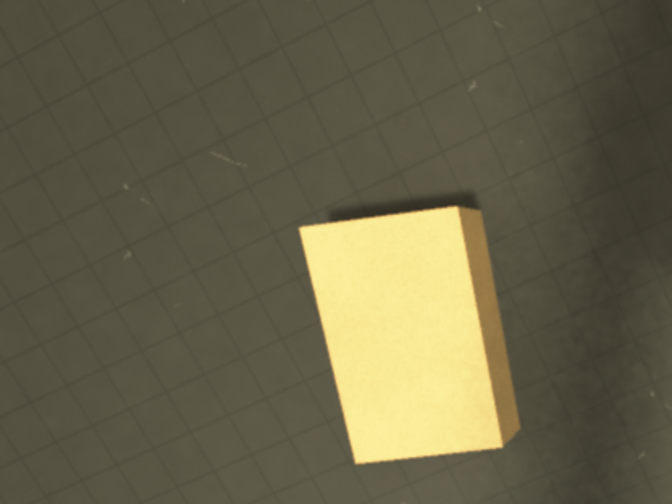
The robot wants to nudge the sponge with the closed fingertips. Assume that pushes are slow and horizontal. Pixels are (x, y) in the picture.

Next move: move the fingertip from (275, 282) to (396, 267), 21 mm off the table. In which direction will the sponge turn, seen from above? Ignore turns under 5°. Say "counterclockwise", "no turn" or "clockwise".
clockwise
